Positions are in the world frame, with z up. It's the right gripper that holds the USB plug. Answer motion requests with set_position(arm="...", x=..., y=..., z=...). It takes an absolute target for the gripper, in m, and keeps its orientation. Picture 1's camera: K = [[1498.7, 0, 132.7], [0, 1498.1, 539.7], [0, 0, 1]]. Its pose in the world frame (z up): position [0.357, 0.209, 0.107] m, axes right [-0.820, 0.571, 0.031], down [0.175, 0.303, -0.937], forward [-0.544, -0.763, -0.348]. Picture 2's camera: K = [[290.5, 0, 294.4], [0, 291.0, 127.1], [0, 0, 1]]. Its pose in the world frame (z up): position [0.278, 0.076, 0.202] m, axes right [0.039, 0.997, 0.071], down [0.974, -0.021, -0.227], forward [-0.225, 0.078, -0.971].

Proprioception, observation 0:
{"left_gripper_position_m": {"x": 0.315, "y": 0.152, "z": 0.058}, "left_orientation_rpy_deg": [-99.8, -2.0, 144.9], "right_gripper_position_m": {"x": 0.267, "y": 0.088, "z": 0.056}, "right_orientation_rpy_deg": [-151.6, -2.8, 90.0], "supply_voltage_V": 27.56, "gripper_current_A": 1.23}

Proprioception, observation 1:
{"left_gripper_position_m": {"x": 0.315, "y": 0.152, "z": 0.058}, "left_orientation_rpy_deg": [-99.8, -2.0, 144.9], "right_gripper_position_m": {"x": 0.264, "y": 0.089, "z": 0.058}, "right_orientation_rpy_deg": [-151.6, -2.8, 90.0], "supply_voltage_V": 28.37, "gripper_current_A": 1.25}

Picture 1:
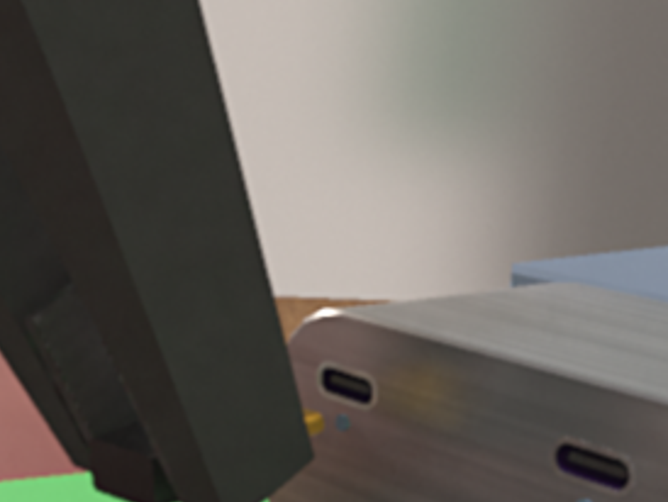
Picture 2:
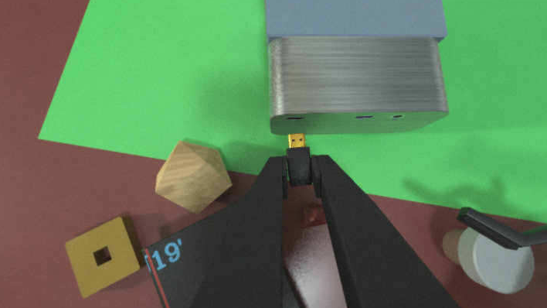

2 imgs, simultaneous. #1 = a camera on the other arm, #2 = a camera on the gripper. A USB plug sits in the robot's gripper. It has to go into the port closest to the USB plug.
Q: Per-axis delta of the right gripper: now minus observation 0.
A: {"x": -0.003, "y": 0.001, "z": 0.002}

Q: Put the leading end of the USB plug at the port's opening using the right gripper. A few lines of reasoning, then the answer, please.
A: Now at {"x": 0.264, "y": 0.089, "z": 0.058}
Move by {"x": -0.007, "y": 0.000, "z": 0.003}
x: 0.264 - 0.007 = 0.257
y: 0.089 + 0.000 = 0.089
z: 0.058 + 0.003 = 0.061
Answer: set_position(arm="right", x=0.257, y=0.089, z=0.061)
